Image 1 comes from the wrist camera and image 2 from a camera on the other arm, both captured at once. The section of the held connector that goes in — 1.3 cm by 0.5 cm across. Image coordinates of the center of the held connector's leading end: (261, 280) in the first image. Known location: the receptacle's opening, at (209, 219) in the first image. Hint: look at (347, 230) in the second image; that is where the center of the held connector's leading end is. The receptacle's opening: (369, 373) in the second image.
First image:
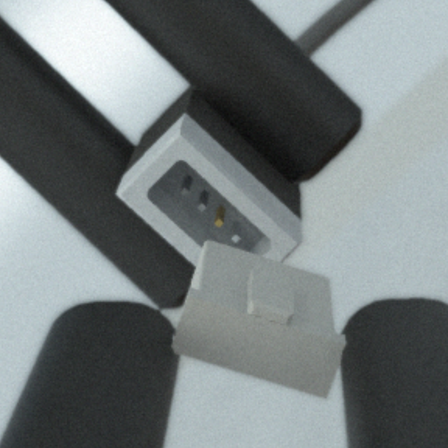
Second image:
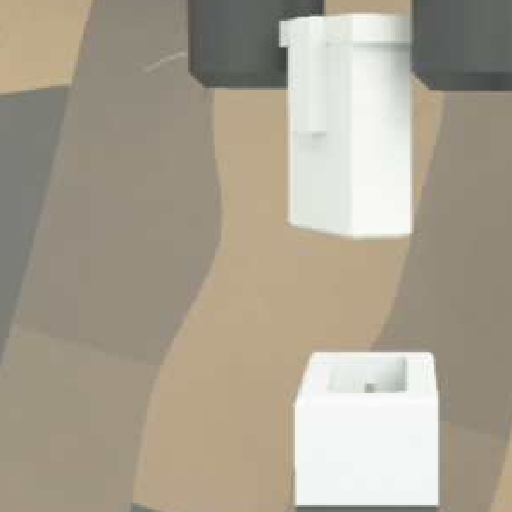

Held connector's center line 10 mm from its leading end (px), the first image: (259, 319)
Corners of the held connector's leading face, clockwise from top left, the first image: (206, 237), (331, 277), (315, 321), (190, 283)
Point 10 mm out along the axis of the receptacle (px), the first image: (204, 251)
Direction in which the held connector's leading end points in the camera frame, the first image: [-0.01, -0.24, 0.97]
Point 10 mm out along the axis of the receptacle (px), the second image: (368, 240)
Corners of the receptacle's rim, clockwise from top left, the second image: (334, 356), (407, 356), (407, 392), (326, 392)
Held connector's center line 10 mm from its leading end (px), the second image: (347, 101)
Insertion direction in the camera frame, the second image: [0.00, 0.99, 0.14]
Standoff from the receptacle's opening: 10 mm
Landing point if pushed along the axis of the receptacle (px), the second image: (348, 358)
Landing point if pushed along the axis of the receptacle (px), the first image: (262, 246)

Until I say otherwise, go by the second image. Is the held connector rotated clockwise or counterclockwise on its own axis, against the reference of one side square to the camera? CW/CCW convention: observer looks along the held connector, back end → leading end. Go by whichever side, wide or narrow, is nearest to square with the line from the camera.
Counterclockwise

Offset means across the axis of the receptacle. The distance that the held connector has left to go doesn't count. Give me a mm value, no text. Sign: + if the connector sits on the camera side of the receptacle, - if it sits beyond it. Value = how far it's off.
-6

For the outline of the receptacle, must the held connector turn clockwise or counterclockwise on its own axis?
Clockwise

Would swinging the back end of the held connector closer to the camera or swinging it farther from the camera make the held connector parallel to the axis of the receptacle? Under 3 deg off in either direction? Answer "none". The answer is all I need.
none

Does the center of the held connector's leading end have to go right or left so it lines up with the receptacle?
Right

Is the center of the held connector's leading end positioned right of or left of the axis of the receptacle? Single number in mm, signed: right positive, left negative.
-2

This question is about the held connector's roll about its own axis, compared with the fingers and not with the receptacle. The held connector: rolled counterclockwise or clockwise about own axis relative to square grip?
Clockwise
